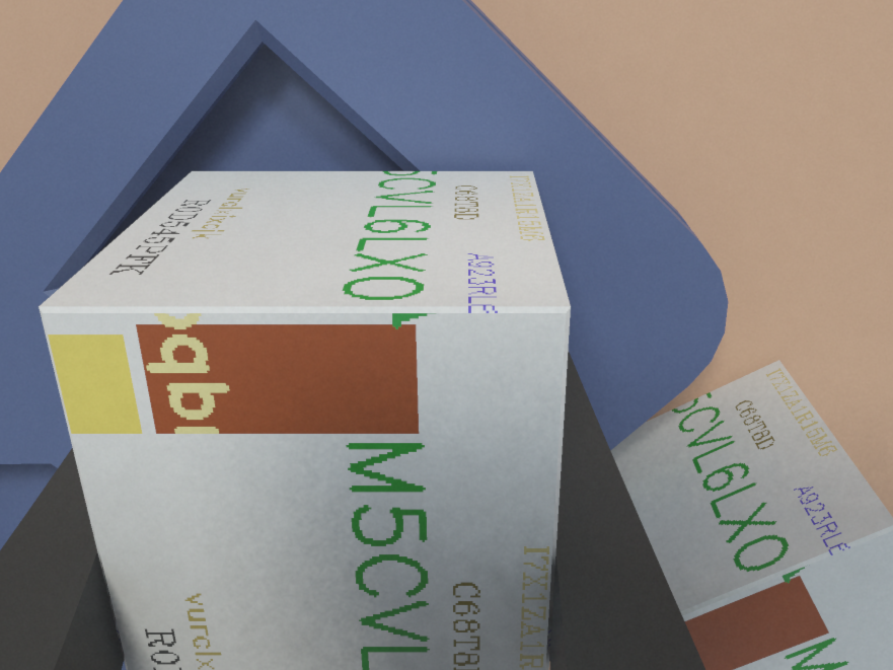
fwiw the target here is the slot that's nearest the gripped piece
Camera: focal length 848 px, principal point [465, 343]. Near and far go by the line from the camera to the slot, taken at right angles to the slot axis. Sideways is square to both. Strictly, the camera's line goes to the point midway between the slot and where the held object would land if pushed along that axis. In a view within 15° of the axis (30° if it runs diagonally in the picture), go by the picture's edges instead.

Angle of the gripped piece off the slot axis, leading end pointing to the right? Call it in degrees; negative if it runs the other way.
-1
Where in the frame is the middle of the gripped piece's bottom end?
[370, 324]
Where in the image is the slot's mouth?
[289, 286]
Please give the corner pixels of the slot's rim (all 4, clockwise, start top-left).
[258, 43], [520, 281], [313, 478], [61, 291]
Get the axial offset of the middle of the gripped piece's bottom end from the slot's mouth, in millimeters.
1.9 mm
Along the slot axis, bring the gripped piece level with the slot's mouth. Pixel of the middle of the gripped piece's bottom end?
[372, 319]
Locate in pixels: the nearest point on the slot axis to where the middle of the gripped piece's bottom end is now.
[286, 291]
